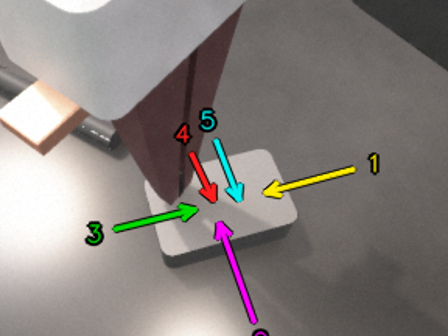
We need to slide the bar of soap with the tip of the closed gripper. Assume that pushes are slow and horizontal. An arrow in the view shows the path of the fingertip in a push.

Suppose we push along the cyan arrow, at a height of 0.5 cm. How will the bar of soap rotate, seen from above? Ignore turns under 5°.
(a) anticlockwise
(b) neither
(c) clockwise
c
